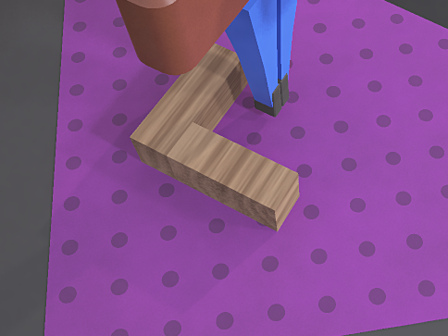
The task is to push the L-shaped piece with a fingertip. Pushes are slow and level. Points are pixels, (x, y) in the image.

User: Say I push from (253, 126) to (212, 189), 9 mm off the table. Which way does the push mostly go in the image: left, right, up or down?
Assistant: down

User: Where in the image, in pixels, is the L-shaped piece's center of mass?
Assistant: (211, 138)

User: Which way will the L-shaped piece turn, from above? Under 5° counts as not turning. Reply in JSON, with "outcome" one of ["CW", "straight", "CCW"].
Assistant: {"outcome": "CW"}
